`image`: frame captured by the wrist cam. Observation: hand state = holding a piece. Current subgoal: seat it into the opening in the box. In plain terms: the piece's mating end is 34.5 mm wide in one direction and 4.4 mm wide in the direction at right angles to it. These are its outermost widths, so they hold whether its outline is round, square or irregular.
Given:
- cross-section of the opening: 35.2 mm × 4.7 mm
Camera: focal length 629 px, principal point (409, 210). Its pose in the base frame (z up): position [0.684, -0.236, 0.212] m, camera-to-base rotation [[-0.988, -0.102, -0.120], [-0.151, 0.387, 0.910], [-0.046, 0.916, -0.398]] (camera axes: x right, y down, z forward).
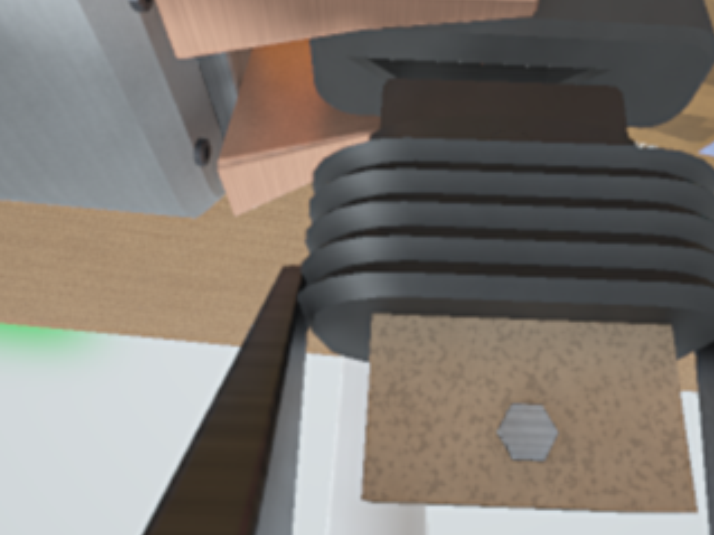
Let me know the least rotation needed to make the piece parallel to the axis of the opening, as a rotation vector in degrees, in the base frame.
[6, 0, 0]

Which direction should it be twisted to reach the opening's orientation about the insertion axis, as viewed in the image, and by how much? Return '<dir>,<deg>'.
clockwise,2

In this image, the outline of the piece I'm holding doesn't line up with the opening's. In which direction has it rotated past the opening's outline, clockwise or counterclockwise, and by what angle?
Counterclockwise, 2°.

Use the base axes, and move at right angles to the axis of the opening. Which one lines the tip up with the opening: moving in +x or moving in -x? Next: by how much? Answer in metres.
+x, 0.0024 m

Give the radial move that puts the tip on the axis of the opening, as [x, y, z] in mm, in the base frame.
[2.4, 3.7, 0.6]

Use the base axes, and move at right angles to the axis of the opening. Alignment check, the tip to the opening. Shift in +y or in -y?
+y

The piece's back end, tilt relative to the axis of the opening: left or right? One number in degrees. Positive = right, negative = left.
-2

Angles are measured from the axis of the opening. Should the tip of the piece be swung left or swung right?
It should be swung left.

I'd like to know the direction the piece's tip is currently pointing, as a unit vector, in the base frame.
[0.00, 0.04, -1.00]

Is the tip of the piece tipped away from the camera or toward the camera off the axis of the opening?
Toward

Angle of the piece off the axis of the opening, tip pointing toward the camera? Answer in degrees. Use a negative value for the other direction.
6

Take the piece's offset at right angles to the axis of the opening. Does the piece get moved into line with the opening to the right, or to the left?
left

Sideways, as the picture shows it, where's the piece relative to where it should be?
Too far right

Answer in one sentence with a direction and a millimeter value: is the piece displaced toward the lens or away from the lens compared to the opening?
It is displaced 2.8 mm toward the lens.

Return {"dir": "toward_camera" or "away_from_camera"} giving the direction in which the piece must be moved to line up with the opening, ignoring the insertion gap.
{"dir": "away_from_camera"}

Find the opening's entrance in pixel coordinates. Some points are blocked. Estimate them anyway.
(476, 78)

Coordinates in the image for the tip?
(500, 90)

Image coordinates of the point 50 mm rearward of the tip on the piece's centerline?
(511, 452)

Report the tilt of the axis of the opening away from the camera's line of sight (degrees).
46 degrees

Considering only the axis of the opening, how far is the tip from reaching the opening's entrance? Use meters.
0.0056 m

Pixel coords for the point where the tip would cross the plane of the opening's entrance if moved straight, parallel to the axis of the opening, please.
(498, 63)
